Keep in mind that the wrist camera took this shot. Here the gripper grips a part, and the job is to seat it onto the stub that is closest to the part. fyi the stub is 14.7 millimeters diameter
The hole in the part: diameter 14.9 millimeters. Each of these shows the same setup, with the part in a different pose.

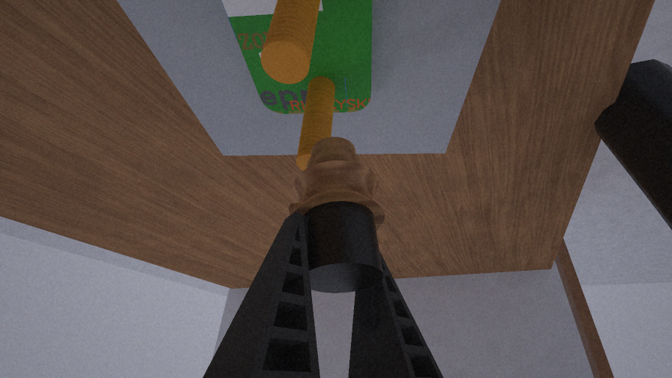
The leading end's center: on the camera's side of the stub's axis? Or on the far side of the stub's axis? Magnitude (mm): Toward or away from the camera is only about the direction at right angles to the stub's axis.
Camera's side, 11.7 mm
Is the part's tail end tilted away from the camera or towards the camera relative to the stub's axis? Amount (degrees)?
Towards, 7°
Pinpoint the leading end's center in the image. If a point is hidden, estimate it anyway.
[333, 153]
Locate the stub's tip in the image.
[312, 163]
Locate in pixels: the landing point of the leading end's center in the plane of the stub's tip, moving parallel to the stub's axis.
[333, 149]
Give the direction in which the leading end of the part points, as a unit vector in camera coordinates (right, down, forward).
[-0.06, -0.79, 0.61]

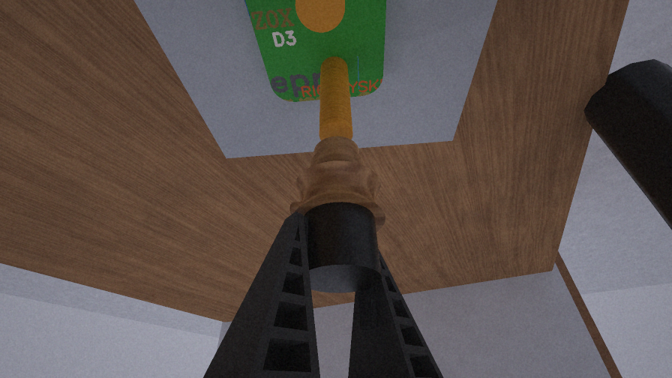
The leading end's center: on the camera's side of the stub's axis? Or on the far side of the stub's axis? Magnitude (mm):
0.0 mm
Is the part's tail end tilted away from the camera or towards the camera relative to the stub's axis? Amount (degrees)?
0°
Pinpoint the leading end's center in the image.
[336, 152]
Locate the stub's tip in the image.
[336, 135]
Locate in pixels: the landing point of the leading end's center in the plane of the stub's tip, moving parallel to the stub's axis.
[336, 135]
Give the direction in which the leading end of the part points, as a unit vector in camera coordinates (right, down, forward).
[-0.02, -0.80, 0.59]

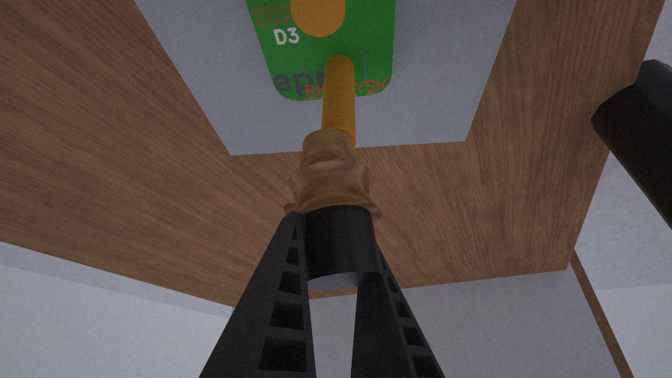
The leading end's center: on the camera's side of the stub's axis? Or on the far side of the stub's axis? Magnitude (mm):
Camera's side, 2.5 mm
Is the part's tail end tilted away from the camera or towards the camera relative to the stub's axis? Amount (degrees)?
Away, 5°
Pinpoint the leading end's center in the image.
[325, 143]
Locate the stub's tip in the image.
[338, 142]
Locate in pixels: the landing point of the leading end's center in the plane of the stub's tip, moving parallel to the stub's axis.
[326, 137]
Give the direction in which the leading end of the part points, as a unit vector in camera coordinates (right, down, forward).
[-0.12, -0.87, 0.47]

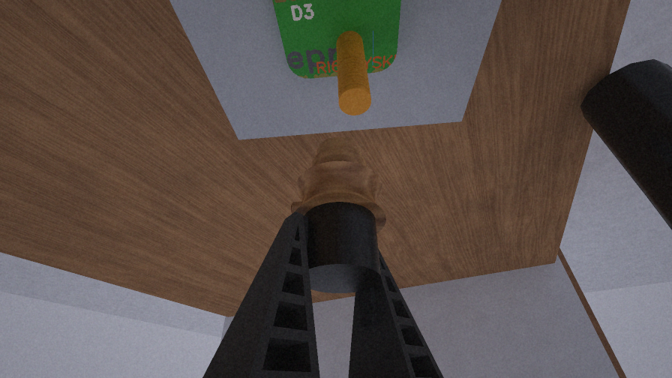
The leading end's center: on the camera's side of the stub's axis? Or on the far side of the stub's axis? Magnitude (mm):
Far side, 5.9 mm
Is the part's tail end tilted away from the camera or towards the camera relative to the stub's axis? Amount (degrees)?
Towards, 1°
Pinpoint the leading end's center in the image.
[338, 153]
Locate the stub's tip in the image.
[355, 102]
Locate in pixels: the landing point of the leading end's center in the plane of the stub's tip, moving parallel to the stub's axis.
[337, 114]
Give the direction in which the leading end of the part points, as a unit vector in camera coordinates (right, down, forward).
[0.00, -0.80, 0.60]

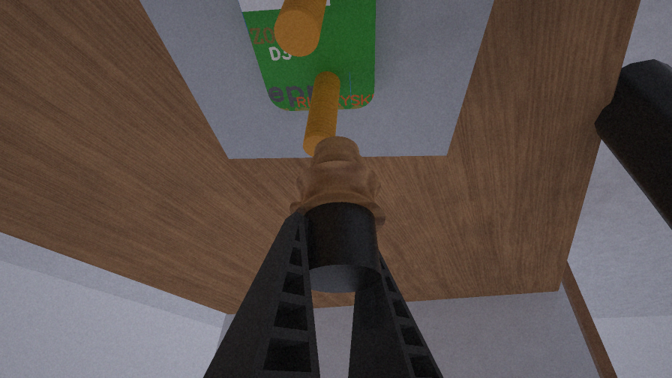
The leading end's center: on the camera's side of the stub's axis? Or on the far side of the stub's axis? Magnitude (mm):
Camera's side, 10.0 mm
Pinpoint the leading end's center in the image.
[336, 152]
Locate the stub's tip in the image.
[318, 147]
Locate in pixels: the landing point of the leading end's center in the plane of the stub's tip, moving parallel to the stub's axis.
[338, 133]
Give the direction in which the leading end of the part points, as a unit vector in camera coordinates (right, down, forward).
[-0.02, -0.80, 0.59]

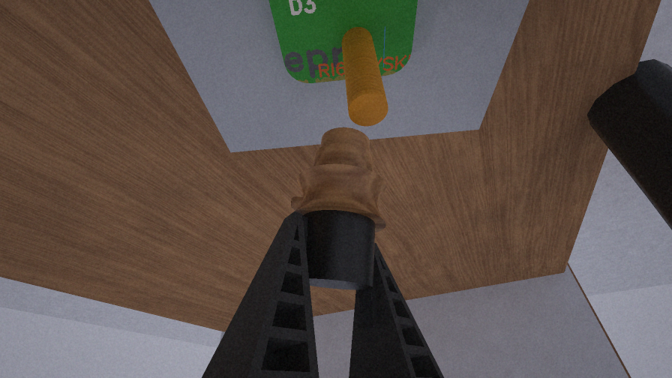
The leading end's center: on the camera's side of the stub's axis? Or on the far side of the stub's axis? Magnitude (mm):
Far side, 9.9 mm
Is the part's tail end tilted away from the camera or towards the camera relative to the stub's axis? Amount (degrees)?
Away, 12°
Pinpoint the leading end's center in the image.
[345, 141]
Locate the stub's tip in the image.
[368, 110]
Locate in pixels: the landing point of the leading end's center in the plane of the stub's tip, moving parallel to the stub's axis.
[344, 134]
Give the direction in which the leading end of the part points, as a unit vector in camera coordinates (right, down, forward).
[0.09, -0.91, 0.41]

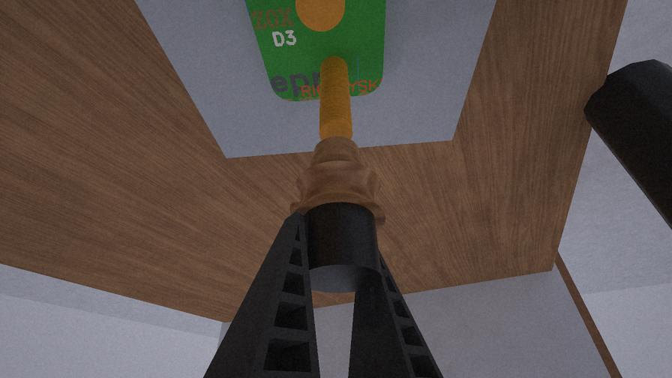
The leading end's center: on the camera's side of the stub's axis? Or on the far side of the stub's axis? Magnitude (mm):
0.0 mm
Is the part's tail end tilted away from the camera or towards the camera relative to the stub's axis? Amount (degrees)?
0°
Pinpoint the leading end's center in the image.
[336, 152]
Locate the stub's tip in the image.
[335, 134]
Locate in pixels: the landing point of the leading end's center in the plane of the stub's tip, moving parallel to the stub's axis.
[335, 134]
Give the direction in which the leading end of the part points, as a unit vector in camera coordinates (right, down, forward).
[-0.02, -0.80, 0.59]

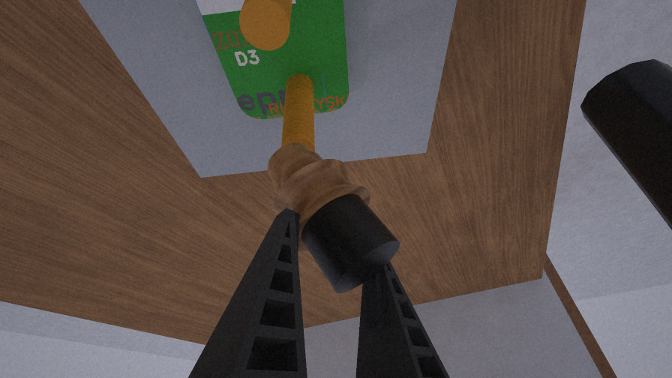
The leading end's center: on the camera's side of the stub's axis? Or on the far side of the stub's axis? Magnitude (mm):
Camera's side, 2.7 mm
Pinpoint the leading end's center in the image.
[288, 161]
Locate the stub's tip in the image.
[297, 151]
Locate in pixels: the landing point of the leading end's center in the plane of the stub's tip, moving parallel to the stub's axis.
[289, 145]
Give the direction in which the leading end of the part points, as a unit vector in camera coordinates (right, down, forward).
[-0.55, -0.67, 0.50]
